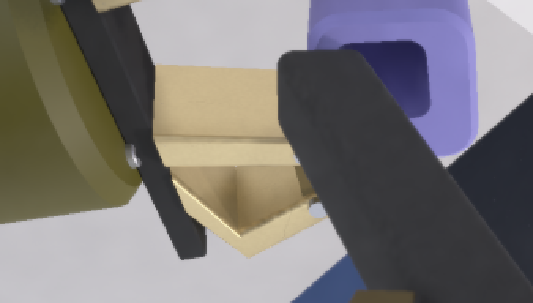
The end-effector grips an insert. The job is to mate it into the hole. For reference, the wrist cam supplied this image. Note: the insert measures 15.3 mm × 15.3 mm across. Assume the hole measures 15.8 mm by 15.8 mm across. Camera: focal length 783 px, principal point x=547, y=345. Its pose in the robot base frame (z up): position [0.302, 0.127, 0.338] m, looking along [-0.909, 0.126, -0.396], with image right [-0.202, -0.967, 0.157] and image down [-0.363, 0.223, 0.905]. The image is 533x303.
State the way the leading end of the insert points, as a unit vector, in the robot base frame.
[-0.20, 0.38, -0.91]

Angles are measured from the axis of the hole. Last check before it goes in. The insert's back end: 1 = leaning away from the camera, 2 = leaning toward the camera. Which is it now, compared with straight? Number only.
2

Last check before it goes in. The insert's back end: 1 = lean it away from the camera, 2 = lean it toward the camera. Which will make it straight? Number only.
1

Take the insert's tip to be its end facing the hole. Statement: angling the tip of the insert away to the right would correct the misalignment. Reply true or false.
true

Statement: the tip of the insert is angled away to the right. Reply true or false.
false

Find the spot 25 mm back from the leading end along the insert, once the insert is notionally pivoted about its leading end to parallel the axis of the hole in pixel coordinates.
x=318, y=187

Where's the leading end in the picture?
x=322, y=92

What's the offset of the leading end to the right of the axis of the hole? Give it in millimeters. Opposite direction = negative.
-11

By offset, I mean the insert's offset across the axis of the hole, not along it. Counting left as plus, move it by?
-11 mm

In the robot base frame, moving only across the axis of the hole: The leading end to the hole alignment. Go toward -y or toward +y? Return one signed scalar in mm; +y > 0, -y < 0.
-10

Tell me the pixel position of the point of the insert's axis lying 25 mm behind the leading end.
x=370, y=169

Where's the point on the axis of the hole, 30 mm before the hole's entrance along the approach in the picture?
x=389, y=194

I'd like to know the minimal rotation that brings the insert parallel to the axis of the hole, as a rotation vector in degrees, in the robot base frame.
[-19, 1, 5]

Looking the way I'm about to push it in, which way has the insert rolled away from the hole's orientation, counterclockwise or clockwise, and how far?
Clockwise, 12.2°.

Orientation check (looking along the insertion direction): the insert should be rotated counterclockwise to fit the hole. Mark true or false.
True

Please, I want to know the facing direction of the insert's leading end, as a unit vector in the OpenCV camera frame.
[-0.47, -0.66, 0.58]

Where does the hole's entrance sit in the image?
x=384, y=82

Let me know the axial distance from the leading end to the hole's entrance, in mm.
3

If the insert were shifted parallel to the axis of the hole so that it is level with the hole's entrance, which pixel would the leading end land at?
x=322, y=82

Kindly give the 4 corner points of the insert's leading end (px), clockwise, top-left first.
x=275, y=50, x=366, y=49, x=362, y=129, x=278, y=135
